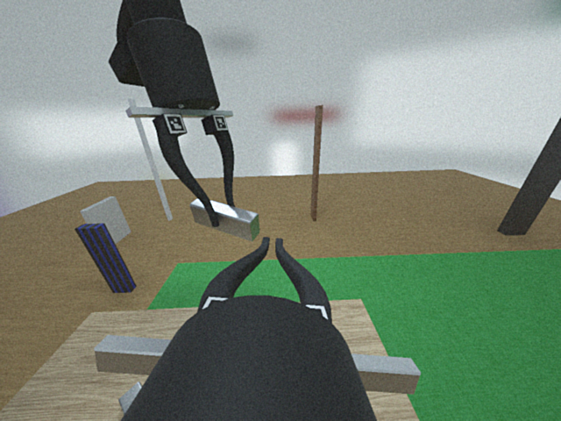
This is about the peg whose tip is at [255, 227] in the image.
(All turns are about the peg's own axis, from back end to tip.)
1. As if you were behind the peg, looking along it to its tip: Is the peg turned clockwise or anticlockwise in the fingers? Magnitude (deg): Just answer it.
Clockwise, 8 degrees
